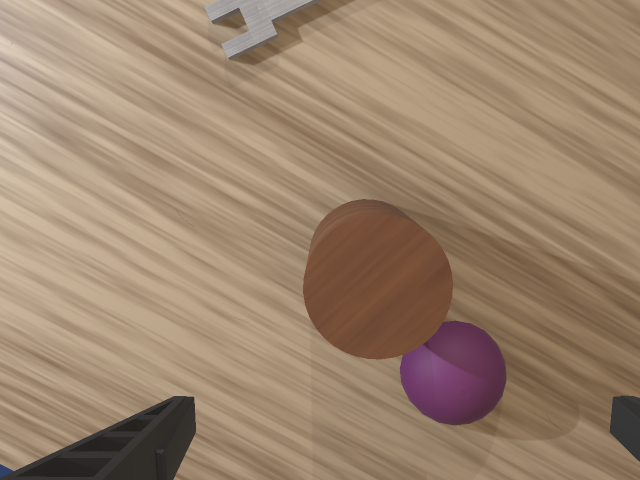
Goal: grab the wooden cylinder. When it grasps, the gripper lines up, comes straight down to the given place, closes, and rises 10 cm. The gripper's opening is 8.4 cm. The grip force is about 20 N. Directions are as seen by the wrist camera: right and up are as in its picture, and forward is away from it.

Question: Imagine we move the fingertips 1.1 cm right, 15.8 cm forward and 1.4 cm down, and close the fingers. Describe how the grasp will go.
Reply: It slips out as the fingers close.

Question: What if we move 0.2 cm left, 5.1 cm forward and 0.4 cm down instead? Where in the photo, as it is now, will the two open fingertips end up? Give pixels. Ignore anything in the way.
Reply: [230, 370] and [508, 370]

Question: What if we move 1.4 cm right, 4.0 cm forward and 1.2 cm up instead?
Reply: [280, 322] and [578, 321]

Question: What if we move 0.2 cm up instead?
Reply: [195, 405] and [610, 405]

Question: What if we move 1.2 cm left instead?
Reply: [135, 413] and [548, 413]
